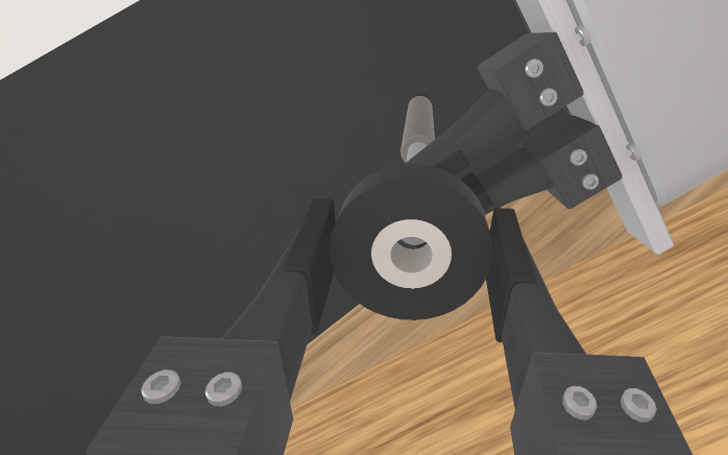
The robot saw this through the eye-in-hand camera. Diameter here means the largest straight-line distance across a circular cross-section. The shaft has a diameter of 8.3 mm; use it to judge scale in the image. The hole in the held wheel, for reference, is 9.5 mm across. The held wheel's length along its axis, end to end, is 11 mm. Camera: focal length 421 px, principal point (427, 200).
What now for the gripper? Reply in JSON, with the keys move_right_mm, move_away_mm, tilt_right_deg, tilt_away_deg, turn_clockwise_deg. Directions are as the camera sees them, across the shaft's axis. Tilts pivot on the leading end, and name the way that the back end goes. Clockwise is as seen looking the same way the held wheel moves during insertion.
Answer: {"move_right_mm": 0.5, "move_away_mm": -0.2, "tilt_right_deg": 0, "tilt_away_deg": 0, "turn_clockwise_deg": 0}
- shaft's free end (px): (414, 230)
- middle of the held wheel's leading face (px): (412, 232)
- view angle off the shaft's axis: 28°
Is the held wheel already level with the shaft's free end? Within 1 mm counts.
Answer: yes
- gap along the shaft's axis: 0.6 mm
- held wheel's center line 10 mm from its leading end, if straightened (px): (411, 253)
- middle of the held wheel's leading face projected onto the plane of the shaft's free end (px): (412, 231)
